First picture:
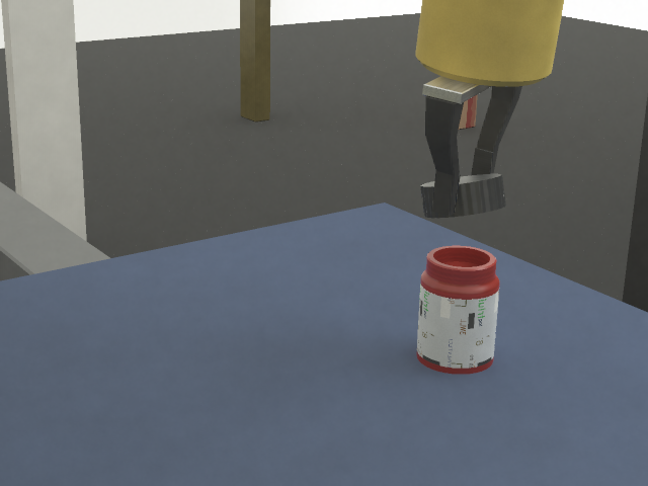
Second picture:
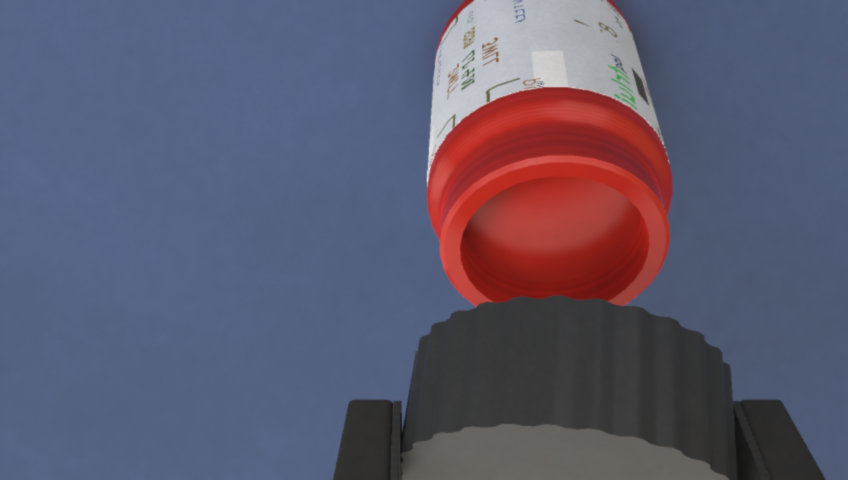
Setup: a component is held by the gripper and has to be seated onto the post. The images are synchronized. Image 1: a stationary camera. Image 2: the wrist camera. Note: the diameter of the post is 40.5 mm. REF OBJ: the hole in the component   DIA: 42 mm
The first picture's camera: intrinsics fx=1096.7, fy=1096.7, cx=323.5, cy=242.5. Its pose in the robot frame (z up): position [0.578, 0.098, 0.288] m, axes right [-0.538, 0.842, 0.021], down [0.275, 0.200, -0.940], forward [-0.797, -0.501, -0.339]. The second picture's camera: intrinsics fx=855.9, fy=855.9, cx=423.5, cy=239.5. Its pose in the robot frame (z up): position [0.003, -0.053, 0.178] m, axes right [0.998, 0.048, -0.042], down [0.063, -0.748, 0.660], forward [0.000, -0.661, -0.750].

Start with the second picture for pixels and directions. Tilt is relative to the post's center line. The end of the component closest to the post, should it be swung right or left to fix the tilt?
It should be swung left.

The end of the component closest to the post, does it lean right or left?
It leans right.

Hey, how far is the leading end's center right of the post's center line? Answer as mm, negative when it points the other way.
0.1

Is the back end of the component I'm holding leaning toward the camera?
No.

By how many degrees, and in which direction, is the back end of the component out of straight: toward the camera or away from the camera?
13°, away from the camera
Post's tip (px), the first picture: [461, 257]
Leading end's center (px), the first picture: [465, 210]
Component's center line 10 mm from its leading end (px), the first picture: [462, 193]
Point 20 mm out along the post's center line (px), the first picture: [463, 224]
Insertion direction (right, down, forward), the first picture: [-0.02, 0.94, 0.34]
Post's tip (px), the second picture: [553, 251]
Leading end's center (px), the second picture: [568, 375]
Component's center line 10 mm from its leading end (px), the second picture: [564, 438]
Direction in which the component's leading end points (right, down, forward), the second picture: [0.14, -0.82, 0.55]
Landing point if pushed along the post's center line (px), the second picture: [554, 250]
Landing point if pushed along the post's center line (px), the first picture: [461, 257]
